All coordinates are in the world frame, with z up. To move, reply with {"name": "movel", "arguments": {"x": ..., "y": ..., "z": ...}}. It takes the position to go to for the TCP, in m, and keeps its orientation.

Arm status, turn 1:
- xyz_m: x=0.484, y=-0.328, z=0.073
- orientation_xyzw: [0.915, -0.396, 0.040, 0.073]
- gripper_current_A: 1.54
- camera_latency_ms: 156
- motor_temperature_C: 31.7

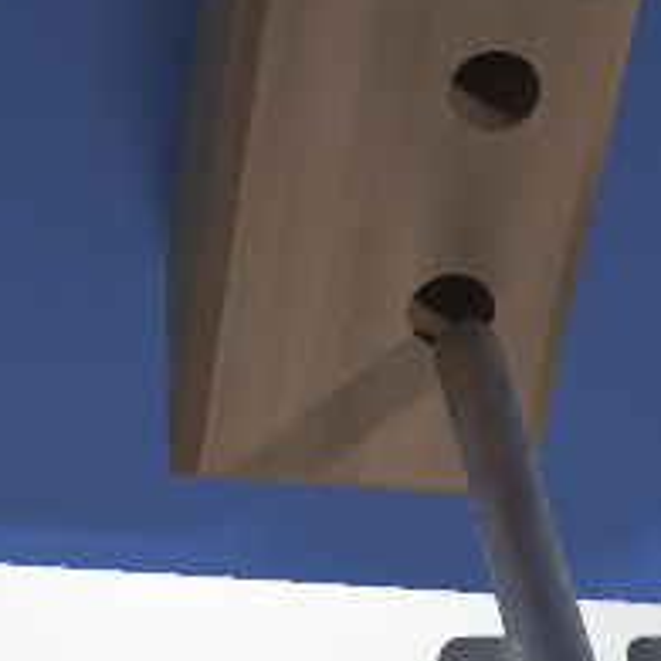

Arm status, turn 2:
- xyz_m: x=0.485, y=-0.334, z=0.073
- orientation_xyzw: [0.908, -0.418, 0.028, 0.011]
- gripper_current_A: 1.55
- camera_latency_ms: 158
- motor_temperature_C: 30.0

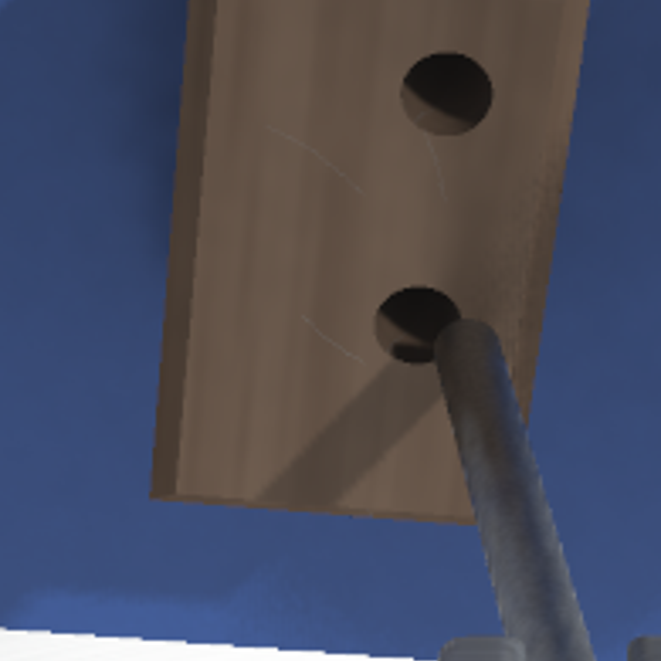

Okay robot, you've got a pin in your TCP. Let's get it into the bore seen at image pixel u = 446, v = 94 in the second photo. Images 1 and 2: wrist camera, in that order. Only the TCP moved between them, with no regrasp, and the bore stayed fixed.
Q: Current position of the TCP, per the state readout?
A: x=0.485, y=-0.334, z=0.073

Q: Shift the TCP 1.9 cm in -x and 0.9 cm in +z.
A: {"name": "movel", "arguments": {"x": 0.466, "y": -0.334, "z": 0.082}}

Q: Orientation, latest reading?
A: [0.908, -0.418, 0.028, 0.011]

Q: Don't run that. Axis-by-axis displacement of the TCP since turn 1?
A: x=0.001, y=-0.006, z=0.000
